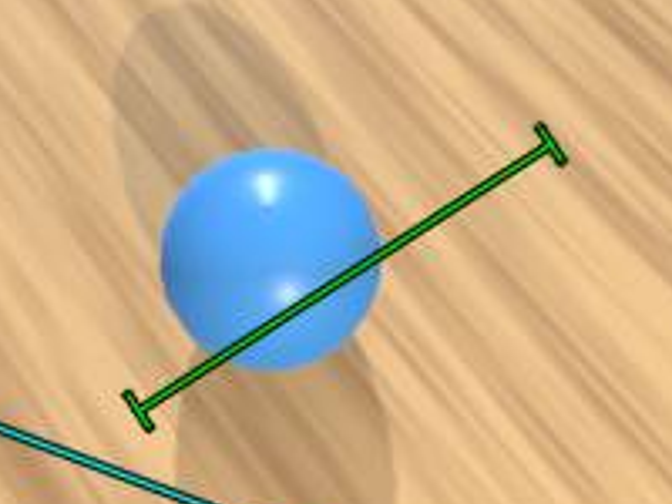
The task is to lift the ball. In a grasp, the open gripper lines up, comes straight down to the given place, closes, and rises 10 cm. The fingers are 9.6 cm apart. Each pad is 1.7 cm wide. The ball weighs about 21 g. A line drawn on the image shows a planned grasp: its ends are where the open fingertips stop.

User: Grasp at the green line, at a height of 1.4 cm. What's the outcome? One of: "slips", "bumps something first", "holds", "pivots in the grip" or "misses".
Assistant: holds
